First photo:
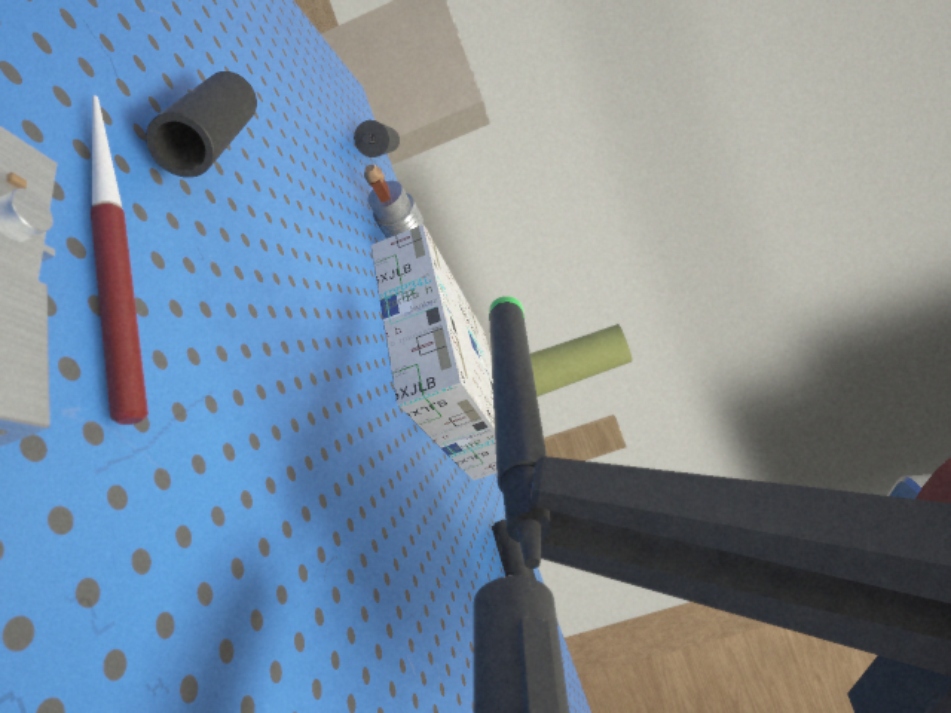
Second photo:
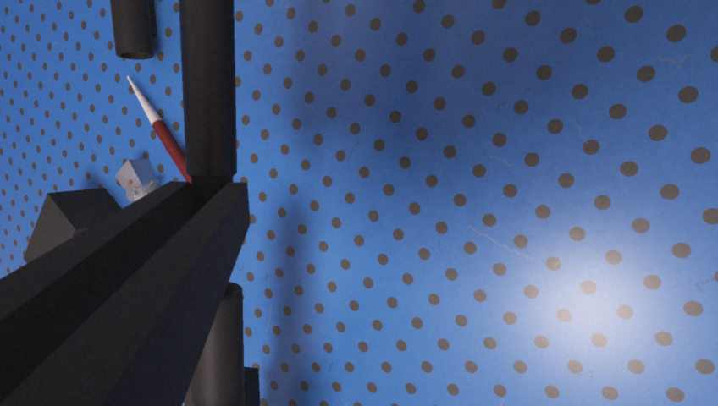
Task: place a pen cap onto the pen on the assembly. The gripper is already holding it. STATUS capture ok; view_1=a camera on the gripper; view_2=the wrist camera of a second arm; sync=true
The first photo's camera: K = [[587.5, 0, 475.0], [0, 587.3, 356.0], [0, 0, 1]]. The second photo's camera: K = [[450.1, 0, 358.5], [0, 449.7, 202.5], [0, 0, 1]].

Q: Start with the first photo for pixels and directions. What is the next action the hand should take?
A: Move the pen cap 4 mm to the right and 3 mm further from the camera. Then slide it straight on.
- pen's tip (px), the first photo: (532, 563)
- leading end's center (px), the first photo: (513, 601)
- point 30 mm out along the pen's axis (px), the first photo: (547, 706)
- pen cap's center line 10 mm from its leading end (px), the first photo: (516, 649)
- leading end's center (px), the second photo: (215, 290)
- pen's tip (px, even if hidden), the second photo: (214, 261)
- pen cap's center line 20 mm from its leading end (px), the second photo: (217, 350)
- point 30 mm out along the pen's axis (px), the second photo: (217, 356)
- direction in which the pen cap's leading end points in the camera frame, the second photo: [0.04, -0.98, -0.20]
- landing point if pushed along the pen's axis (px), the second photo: (214, 255)
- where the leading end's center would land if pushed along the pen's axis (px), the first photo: (510, 556)

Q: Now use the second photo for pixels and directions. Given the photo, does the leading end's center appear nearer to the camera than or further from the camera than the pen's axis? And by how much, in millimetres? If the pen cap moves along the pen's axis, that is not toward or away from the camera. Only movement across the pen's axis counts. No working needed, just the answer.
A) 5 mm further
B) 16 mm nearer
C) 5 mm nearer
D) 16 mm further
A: A

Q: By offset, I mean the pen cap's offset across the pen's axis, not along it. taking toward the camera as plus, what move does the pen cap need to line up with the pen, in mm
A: +5 mm
